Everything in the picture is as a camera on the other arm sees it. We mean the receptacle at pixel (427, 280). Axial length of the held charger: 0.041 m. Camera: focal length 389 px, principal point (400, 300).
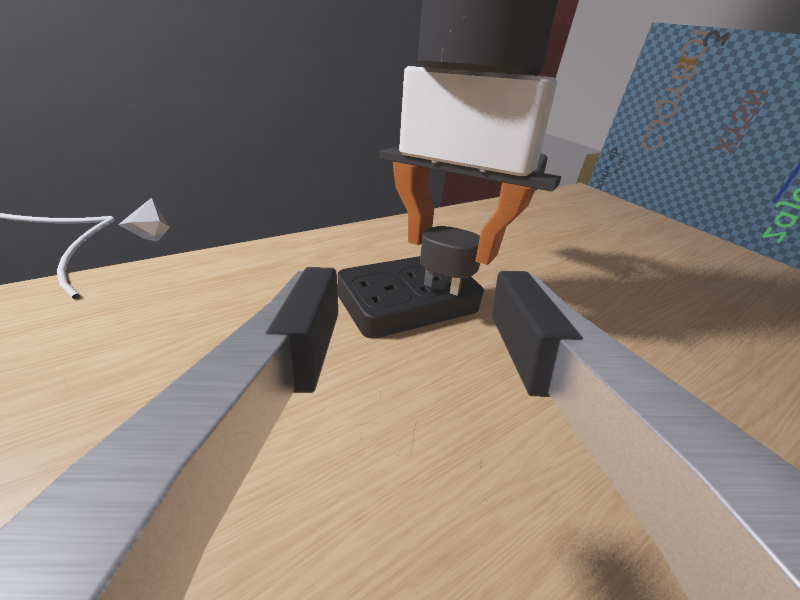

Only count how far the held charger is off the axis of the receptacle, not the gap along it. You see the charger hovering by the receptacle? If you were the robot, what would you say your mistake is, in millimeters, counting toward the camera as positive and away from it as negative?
+12.3 mm
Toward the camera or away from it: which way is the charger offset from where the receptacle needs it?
Toward
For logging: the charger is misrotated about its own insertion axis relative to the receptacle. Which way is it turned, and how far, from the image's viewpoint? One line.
counterclockwise 32 degrees
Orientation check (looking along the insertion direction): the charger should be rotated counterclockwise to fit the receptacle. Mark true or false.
False
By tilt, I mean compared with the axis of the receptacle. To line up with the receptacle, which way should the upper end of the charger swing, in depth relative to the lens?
Toward the lens
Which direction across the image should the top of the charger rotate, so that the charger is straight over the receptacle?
Right
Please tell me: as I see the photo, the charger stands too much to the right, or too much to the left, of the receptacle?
Too much to the right
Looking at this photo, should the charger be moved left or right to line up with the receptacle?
It should be moved left.
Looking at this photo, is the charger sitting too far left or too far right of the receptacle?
It's sitting too far right.
